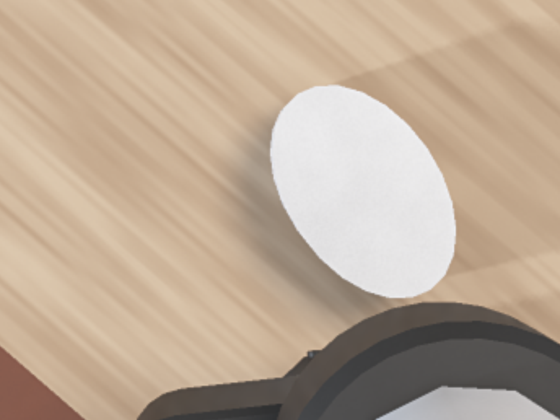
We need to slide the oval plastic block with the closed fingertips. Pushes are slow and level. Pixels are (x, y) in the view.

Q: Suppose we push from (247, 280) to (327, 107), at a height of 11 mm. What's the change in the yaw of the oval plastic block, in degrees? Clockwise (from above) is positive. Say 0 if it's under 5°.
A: 55
